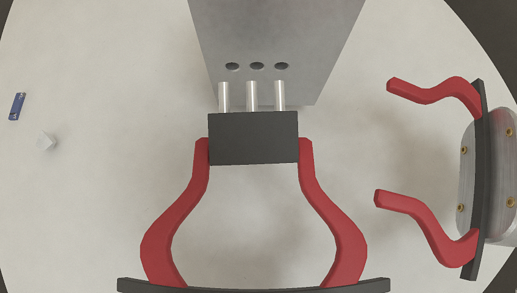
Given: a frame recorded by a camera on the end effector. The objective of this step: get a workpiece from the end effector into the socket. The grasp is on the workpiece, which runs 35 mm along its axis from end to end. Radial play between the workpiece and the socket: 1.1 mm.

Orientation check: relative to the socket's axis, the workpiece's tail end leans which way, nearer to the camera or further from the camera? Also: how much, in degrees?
Further, 20.5°
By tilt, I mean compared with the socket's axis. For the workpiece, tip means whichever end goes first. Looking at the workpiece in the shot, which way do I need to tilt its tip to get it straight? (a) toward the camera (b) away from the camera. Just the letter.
b
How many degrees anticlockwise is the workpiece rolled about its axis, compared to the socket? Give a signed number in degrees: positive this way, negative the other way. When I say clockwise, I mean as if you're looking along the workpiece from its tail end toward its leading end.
-1.6
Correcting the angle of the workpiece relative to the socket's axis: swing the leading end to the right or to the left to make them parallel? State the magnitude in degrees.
Right, 1.1°
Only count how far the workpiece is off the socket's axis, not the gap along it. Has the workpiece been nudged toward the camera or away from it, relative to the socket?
Toward it
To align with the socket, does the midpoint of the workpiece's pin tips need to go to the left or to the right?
Right
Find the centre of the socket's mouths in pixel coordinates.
(256, 66)
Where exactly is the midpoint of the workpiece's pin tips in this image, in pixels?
(251, 81)
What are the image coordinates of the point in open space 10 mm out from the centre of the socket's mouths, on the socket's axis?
(257, 84)
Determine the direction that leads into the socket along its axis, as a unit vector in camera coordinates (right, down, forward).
[-0.01, -0.96, 0.28]
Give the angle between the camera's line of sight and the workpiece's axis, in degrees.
79.2°
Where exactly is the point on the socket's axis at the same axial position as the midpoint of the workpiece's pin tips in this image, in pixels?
(257, 90)
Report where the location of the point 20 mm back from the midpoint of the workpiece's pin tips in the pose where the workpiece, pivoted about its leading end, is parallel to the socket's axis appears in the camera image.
(251, 124)
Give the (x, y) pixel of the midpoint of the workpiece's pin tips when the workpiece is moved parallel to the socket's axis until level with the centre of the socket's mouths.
(251, 58)
